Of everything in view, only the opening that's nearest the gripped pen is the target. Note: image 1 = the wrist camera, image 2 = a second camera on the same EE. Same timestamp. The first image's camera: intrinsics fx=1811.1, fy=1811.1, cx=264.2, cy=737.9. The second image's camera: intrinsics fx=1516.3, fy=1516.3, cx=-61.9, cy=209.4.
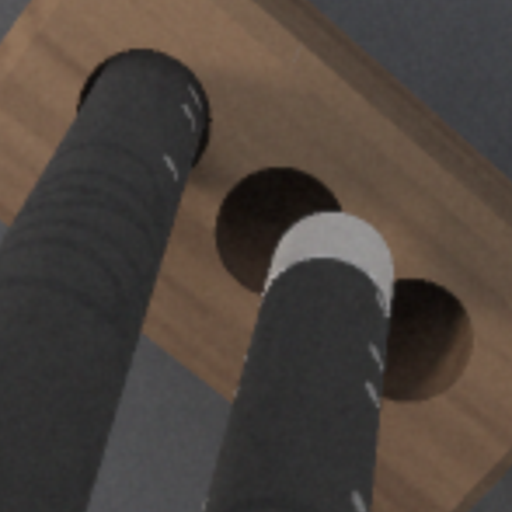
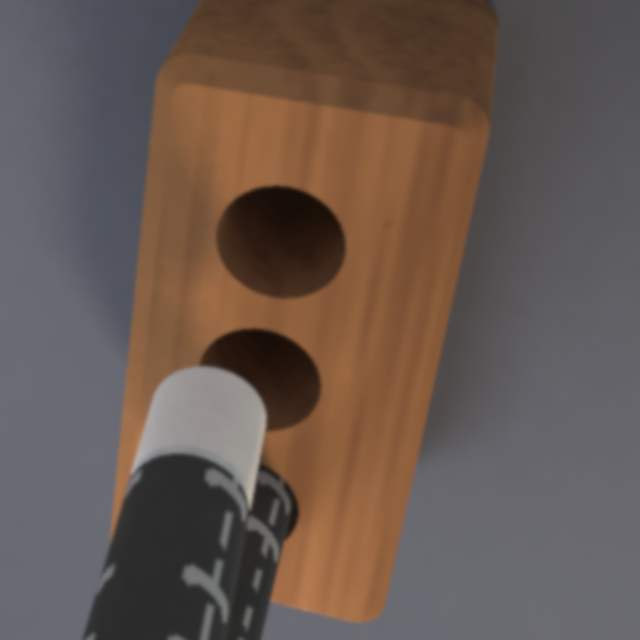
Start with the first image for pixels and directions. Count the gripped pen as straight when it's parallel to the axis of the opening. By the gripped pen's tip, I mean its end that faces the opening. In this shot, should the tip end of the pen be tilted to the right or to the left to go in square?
It should be tilted to the left.
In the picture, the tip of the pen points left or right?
right
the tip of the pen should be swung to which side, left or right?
left
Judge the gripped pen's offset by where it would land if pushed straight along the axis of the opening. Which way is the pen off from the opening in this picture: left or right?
right
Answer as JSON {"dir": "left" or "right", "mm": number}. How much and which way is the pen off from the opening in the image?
{"dir": "right", "mm": 4.5}
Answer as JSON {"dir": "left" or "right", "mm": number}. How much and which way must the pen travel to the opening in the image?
{"dir": "left", "mm": 4.5}
